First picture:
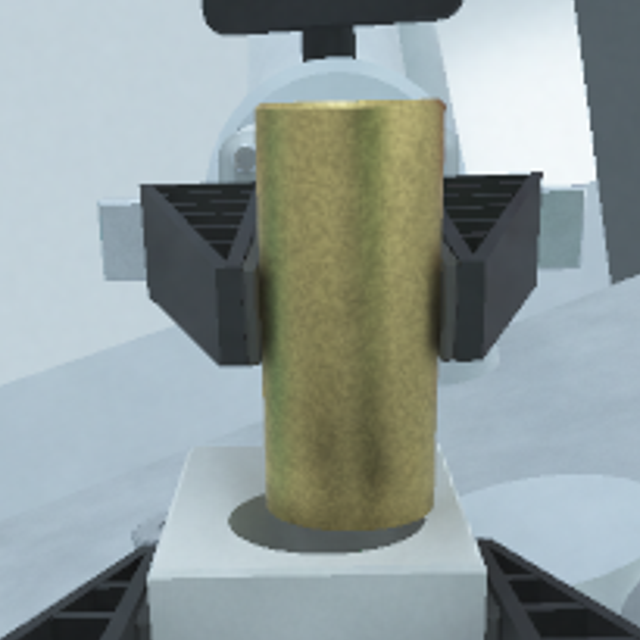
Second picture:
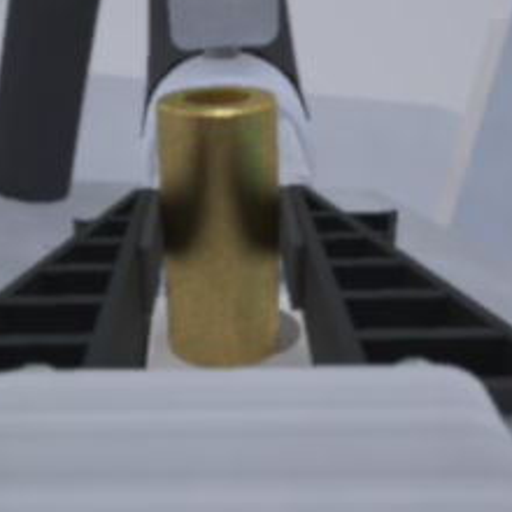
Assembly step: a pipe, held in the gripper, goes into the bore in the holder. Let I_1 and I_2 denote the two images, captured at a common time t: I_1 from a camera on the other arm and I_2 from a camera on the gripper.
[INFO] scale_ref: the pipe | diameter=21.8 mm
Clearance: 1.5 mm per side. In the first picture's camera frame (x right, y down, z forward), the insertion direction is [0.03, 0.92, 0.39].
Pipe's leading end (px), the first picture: (349, 501)
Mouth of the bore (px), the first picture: (326, 516)
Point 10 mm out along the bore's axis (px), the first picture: (325, 440)
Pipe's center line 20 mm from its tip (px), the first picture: (349, 348)
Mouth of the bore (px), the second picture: (238, 329)
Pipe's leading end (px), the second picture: (223, 340)
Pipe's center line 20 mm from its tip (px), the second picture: (220, 245)
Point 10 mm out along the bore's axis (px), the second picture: (238, 283)
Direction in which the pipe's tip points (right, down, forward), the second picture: [0.04, 0.94, 0.34]
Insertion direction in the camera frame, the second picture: [0.04, 0.94, 0.33]
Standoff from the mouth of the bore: 0.3 mm
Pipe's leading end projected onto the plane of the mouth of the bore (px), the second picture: (223, 341)
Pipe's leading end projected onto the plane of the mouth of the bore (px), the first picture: (349, 503)
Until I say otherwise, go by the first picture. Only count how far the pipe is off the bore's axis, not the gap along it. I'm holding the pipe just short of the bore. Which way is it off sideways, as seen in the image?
Right.
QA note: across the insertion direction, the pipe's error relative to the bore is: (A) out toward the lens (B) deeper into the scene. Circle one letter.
B
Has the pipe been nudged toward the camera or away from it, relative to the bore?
Away from it
